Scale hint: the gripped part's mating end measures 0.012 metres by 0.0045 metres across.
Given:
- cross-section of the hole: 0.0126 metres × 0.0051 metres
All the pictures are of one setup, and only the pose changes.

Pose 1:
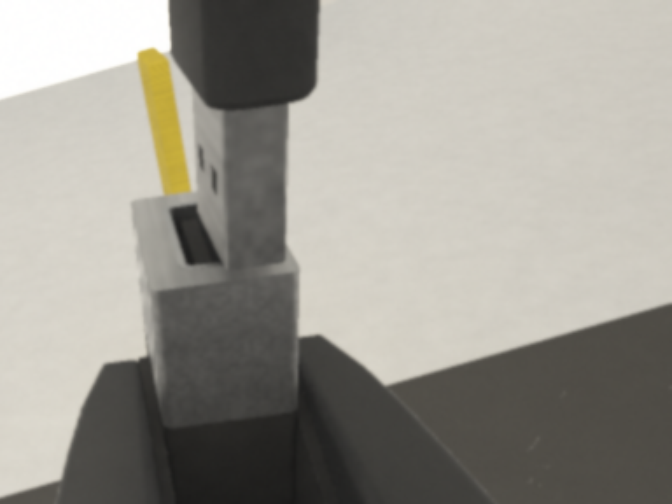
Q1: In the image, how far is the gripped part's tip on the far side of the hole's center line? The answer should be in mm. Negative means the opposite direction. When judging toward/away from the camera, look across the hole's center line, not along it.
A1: -4.4
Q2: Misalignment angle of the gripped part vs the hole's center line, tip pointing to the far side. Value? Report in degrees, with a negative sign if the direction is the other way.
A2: 0
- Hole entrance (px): (206,231)

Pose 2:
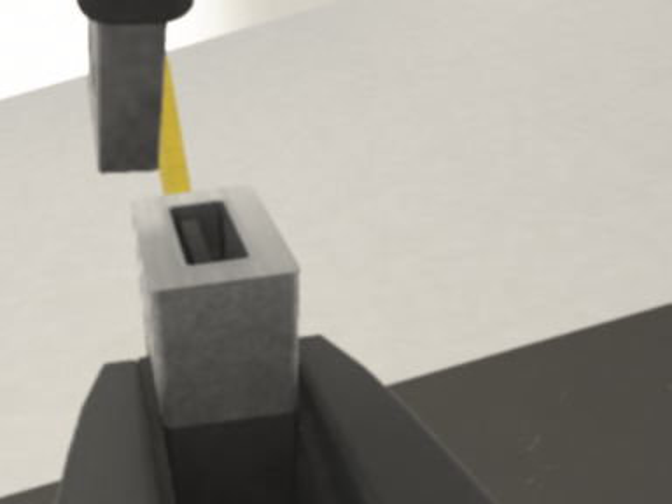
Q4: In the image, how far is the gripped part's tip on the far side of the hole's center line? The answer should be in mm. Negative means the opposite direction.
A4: -0.9
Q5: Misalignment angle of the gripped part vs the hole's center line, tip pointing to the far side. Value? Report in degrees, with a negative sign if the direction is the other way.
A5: +15
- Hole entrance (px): (206,231)
